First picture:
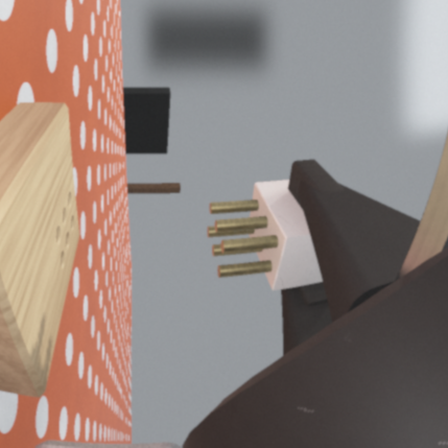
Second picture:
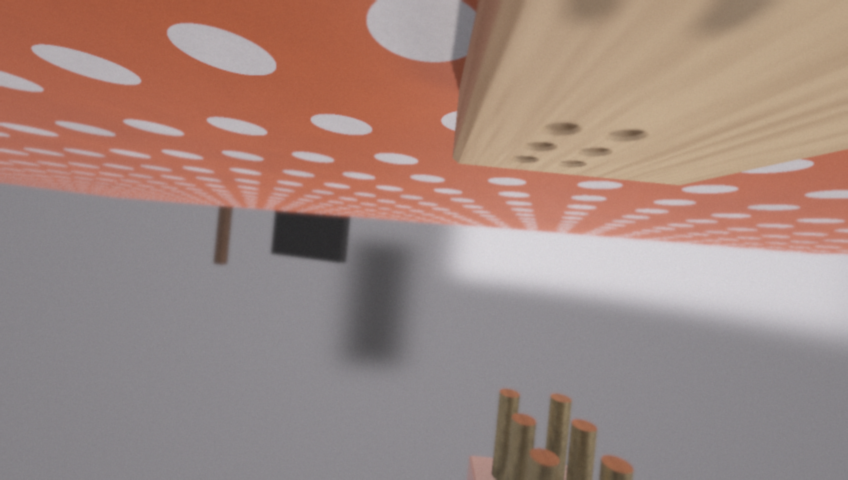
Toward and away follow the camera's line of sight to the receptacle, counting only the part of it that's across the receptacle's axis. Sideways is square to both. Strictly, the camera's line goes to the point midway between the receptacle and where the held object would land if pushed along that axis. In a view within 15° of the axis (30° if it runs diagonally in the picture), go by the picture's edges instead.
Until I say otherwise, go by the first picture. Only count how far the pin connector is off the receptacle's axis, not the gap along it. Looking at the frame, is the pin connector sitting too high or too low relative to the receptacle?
Too low
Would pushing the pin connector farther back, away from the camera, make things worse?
No
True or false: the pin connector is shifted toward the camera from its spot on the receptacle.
True
